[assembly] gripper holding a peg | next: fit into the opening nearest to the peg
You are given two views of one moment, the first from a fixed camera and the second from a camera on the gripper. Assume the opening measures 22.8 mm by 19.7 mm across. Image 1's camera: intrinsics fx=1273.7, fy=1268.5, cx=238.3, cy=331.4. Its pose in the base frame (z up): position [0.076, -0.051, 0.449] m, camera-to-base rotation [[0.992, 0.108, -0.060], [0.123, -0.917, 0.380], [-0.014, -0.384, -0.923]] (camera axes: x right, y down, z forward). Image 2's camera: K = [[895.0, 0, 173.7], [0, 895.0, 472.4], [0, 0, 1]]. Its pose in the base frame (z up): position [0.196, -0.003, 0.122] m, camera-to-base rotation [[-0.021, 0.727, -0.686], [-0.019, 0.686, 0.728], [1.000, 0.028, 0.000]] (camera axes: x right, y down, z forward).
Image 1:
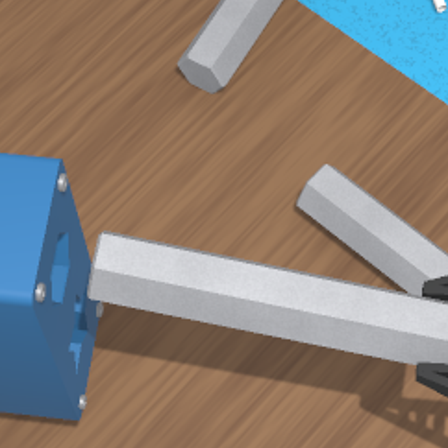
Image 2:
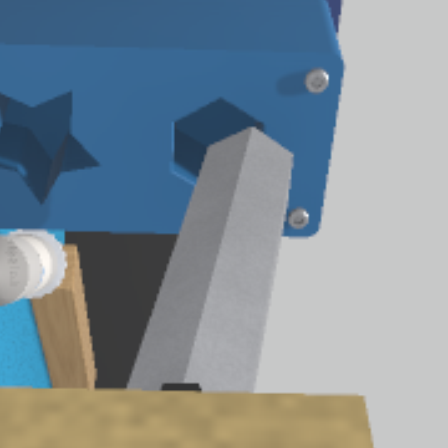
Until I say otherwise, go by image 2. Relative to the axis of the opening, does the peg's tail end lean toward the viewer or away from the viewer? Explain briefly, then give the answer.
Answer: If it were straight, the peg would be seen about 28° from end-on
It's seen about 26° from end-on
Its tail end leans 28 - 26 = 2° toward the viewer, so its tip points away from the viewer
Final answer: toward
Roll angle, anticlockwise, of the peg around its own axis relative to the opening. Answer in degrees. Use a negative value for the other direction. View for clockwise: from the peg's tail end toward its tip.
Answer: 0
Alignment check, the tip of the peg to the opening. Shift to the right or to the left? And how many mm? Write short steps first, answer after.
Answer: Tip at (249, 171), opening at (217, 149)
Gap along the axis ≈ 10.3 mm
Pushed straight in, it lands at (247, 149)
Its miss has a component of 30.4 px to the right
Scale that way ≈ 4.46 px/mm
Offset = 30.4 / 4.46 = 6.8 mm
Final answer: left, 6.8 mm
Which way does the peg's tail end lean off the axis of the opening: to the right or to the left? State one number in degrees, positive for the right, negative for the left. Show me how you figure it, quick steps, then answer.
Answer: Tip at (249, 171)
50 mm back along its center line: (217, 299)
If it were straight, that would be at (259, 310)
The difference has a component of 42.0 px to the left
At about 5.63 px/mm, that's 42.0 / 5.63 = 7.5 mm
Its tail end leans asin(7.5 / 50) = 9° that way, so its tip points to the right
Final answer: -9
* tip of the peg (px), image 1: (93, 263)
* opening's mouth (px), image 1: (60, 269)
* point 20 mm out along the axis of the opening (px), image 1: (131, 277)
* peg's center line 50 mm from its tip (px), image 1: (273, 300)
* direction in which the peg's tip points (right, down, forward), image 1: [-0.98, -0.20, -0.07]
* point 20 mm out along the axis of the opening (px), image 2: (218, 194)
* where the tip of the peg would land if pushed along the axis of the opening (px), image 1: (56, 259)
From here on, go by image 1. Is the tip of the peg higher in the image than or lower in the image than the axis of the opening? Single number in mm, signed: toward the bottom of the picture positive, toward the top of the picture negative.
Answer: -2.6
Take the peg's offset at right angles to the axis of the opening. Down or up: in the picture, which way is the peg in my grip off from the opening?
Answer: up
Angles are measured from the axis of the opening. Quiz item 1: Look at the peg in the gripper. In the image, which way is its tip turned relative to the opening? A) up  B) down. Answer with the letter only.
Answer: A
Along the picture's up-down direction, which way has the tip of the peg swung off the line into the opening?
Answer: Upward
